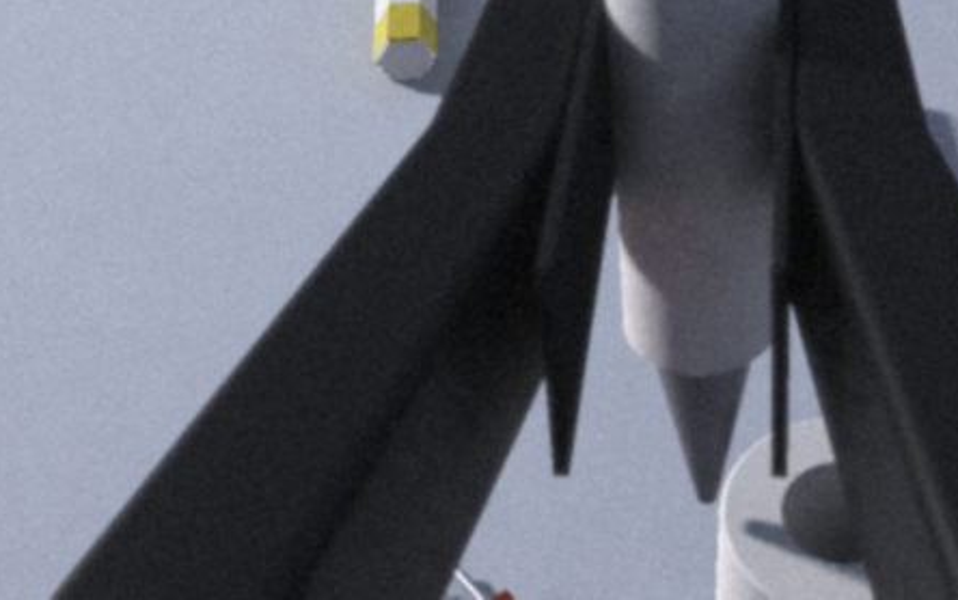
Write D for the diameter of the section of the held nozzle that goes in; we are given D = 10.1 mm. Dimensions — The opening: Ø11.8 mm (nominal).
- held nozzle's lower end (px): (707, 496)
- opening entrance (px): (842, 511)
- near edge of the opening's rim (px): (841, 563)
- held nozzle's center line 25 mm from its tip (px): (701, 289)
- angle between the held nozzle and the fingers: 90°
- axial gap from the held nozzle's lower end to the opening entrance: 2.5 mm
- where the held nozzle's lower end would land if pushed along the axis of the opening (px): (706, 512)
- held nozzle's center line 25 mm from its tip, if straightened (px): (713, 308)
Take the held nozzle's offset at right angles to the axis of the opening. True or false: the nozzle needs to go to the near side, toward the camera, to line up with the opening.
False
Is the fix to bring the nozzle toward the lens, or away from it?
Away from the lens, 1.2 mm.
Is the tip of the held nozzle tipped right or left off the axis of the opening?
right
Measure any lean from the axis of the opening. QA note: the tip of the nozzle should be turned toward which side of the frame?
Left
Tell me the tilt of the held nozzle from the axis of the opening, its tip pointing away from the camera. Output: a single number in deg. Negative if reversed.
-5
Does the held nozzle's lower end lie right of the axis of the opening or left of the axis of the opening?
left
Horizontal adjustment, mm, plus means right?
12.9 mm
